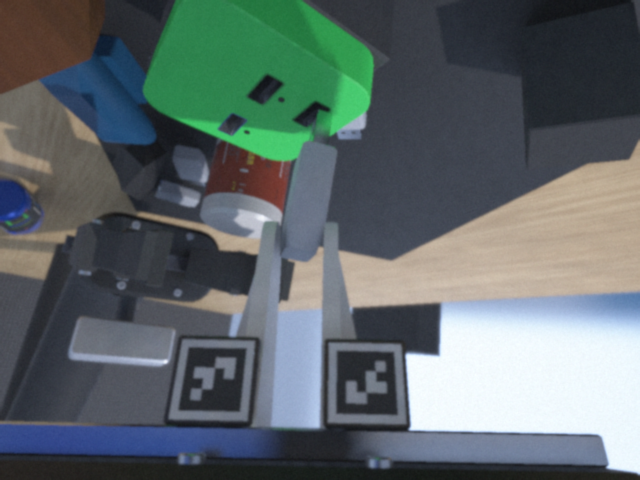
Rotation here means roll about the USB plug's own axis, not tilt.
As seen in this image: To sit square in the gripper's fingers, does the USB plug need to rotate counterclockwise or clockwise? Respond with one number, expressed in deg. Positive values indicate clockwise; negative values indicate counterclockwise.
-12.5
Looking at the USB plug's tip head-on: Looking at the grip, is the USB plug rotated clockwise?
no
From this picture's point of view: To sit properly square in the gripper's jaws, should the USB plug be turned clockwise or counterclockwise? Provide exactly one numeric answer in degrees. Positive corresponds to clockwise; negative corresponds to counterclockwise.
-12.5
